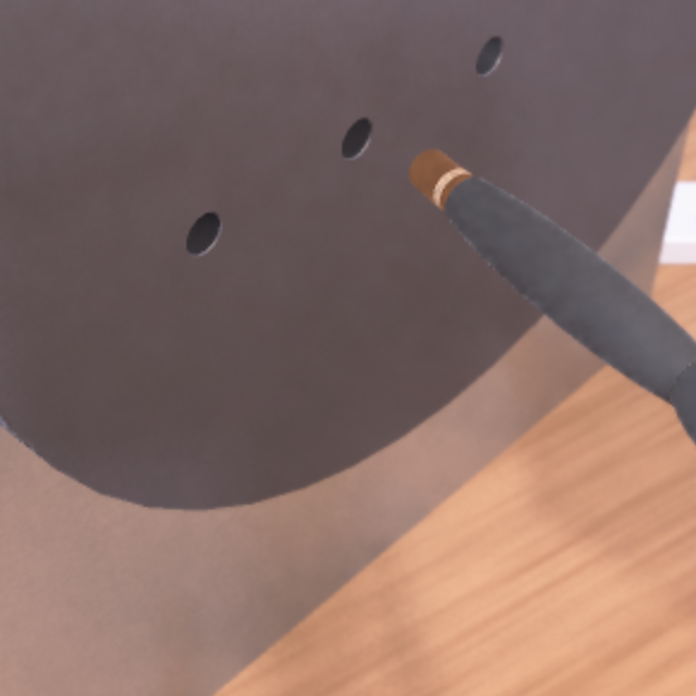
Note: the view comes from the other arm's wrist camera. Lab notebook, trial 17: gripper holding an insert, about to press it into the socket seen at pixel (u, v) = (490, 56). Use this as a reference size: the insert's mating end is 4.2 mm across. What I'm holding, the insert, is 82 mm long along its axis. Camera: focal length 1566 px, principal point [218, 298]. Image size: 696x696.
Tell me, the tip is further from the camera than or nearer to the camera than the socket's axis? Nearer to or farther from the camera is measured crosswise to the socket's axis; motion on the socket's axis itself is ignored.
nearer
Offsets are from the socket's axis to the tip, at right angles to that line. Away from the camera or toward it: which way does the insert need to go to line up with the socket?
away
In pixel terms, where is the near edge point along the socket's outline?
[481, 51]
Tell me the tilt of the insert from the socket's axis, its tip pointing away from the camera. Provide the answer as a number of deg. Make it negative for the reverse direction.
+14
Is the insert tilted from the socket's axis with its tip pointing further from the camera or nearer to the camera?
further
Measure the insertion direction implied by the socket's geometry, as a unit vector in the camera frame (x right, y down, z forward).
[-0.70, -0.46, 0.54]
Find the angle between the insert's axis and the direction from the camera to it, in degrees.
48 degrees
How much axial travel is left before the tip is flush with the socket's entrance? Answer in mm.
16 mm
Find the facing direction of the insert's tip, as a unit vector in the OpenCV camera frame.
[-0.48, -0.52, 0.70]
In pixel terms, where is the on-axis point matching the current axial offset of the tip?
[605, 111]
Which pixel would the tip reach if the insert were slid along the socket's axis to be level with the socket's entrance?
[304, 102]
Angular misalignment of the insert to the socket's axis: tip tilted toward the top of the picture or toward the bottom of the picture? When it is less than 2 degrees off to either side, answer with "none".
up
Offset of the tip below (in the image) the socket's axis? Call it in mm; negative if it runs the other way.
+13
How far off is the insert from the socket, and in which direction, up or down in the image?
13 mm down
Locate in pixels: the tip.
[426, 167]
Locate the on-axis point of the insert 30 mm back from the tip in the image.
[636, 337]
